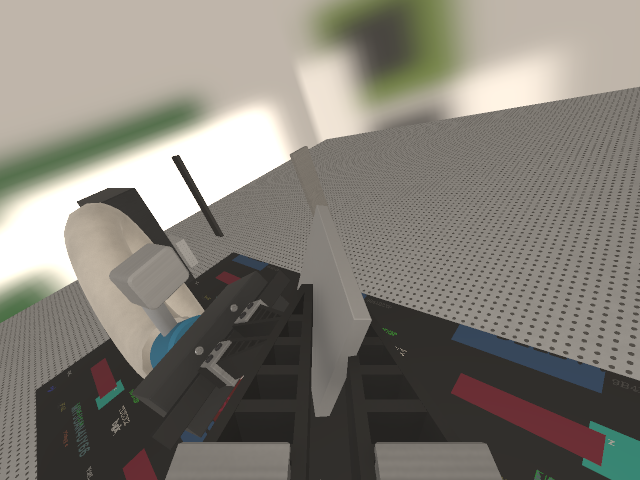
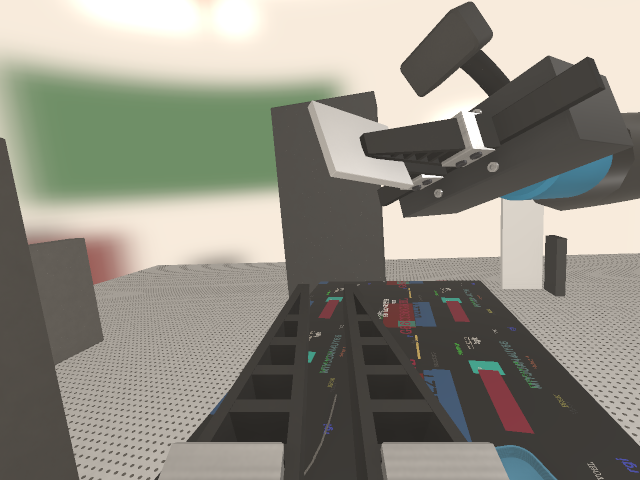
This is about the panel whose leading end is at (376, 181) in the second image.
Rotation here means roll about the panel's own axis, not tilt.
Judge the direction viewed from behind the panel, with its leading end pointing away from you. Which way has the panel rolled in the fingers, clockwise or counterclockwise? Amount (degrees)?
9 degrees counterclockwise
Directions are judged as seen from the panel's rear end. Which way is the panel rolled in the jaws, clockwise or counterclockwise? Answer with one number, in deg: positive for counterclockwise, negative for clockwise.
9
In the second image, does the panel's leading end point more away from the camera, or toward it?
Toward
